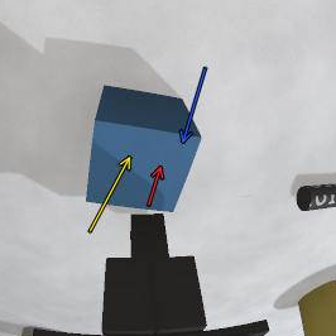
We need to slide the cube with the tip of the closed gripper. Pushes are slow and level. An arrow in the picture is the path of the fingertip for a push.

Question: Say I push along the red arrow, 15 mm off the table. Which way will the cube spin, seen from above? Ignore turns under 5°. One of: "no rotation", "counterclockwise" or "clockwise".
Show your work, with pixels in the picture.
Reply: The push goes from (148, 205) to (160, 167).
In the picture, it goes mostly up.
The center of mass is at (137, 146).
The push's line passes right of the center of mass.
Pushing up, right of the center of mass, turns it counterclockwise.
Answer: counterclockwise
